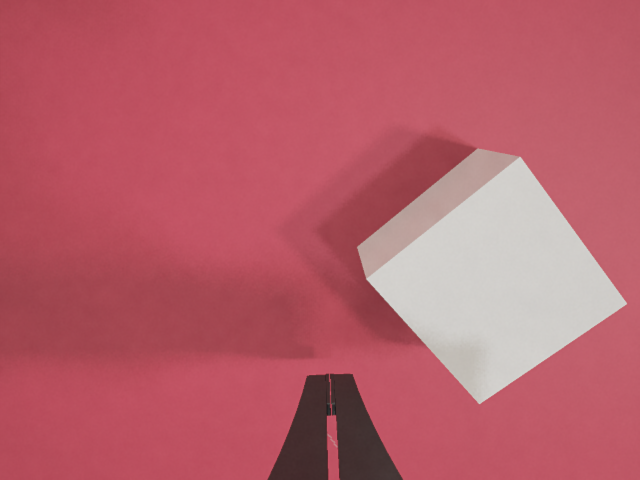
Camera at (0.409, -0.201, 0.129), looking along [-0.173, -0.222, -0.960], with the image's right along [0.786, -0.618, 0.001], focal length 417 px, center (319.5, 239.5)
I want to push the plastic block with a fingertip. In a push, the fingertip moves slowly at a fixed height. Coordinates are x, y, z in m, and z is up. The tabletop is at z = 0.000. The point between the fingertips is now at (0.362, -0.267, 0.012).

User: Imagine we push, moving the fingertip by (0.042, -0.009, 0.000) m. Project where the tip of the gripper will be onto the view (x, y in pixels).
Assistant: (453, 326)

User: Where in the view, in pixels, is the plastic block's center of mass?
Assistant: (478, 272)

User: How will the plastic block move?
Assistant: It slides, and turns counterclockwise by about 20° (seen from above).

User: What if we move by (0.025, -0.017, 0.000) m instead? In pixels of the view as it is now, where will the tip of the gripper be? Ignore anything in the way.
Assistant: (423, 373)
